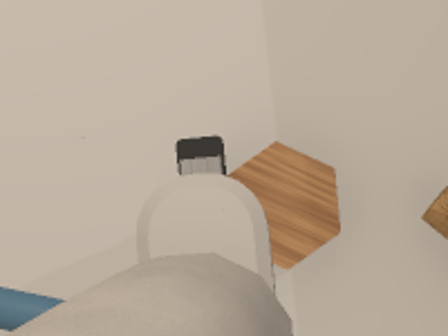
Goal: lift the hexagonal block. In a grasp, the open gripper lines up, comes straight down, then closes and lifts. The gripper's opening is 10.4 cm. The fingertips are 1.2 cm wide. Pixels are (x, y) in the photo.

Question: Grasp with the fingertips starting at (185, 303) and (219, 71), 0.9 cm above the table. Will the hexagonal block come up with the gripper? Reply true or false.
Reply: false
